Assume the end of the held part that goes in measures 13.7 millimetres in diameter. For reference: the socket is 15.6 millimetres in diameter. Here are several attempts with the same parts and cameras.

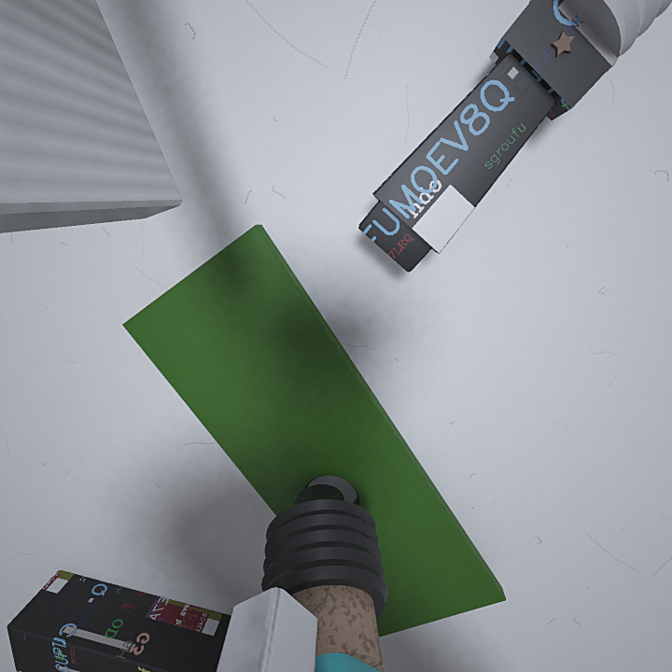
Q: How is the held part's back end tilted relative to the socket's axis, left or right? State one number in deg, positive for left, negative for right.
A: -14
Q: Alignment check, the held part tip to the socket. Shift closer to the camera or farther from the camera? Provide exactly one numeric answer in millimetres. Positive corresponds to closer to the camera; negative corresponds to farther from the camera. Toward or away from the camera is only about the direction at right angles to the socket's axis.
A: -3
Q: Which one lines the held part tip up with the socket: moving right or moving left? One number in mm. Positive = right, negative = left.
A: 3
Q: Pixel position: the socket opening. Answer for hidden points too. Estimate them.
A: (331, 498)

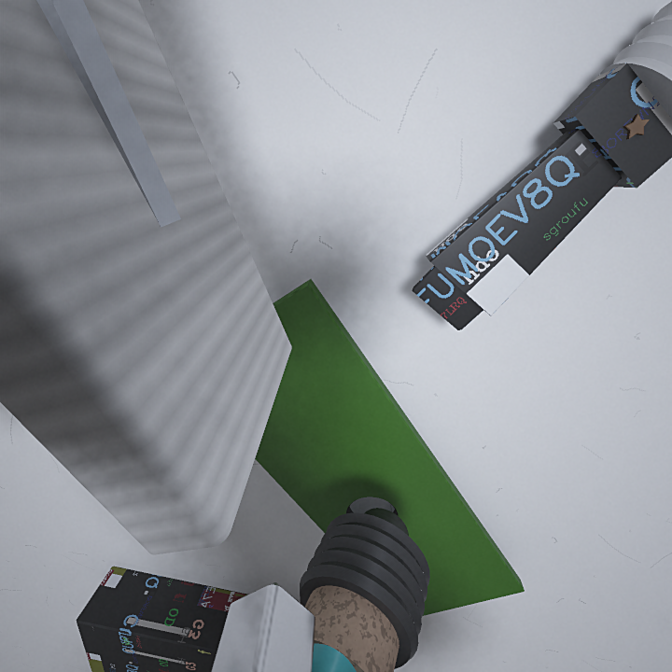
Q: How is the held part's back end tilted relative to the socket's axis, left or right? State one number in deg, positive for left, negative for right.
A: 18
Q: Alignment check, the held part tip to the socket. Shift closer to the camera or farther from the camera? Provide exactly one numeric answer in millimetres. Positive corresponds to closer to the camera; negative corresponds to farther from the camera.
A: -10
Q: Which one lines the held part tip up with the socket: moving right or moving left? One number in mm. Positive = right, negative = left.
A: -4
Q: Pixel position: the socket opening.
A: (372, 515)

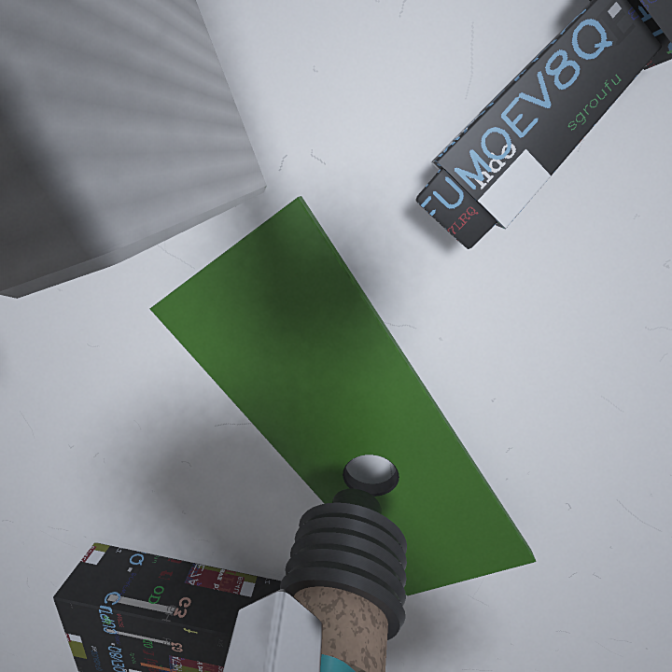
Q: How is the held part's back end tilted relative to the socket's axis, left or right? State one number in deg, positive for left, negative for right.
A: 6
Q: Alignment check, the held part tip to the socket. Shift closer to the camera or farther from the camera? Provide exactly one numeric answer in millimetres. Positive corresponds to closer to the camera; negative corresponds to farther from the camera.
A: 3
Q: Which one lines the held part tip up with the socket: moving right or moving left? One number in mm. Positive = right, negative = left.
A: 4
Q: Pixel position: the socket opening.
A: (370, 476)

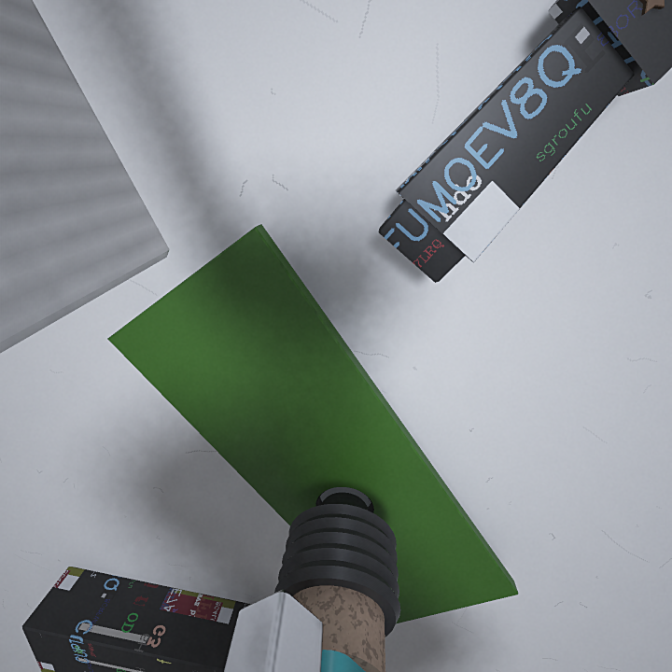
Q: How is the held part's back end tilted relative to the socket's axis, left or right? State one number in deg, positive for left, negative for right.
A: 0
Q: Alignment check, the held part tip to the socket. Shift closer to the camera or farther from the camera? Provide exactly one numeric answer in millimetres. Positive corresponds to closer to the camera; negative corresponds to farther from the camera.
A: 0
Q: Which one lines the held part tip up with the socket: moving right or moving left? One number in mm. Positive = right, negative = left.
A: 0
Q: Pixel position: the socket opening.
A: (344, 508)
